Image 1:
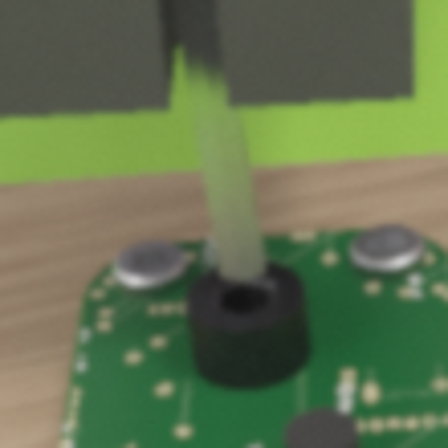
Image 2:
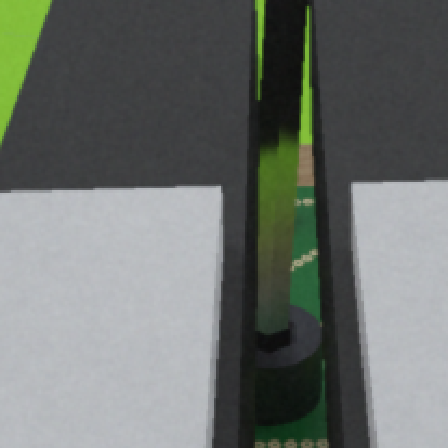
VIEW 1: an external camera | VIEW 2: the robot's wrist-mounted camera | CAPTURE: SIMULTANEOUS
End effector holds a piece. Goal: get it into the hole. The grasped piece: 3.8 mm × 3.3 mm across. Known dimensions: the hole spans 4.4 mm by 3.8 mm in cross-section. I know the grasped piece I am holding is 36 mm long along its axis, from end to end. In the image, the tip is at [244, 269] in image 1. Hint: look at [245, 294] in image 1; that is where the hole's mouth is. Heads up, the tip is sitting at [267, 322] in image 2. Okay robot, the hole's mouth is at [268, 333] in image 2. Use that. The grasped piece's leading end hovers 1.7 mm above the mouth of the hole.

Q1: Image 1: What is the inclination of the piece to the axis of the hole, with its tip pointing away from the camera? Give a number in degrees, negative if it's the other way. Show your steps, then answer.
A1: If it were straight, the piece would be seen about 55° from end-on
It's seen about 59° from end-on
Its top leans 59 - 55 = 4° away from the camera, so its tip points towards the camera
Answer: -4

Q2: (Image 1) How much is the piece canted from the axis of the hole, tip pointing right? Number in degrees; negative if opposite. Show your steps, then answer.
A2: Tip at [244, 269]
20 mm back along its center line: [202, 33]
If it were straight, that would be at [214, 39]
The difference has a component of 10.9 px left
At about 14.01 px/mm, that's 10.9 / 14.01 = 0.8 mm
Its top leans asin(0.8 / 20) = 2° that way, so its tip points right
Answer: 2
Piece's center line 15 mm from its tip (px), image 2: [276, 163]
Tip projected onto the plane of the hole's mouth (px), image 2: [267, 339]
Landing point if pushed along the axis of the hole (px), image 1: [246, 288]

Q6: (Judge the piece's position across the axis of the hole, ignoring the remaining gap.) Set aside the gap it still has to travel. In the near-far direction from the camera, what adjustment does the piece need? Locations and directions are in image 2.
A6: Move it farther from the camera.

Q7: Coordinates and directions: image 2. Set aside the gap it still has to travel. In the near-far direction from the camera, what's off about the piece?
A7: It's too near the camera.
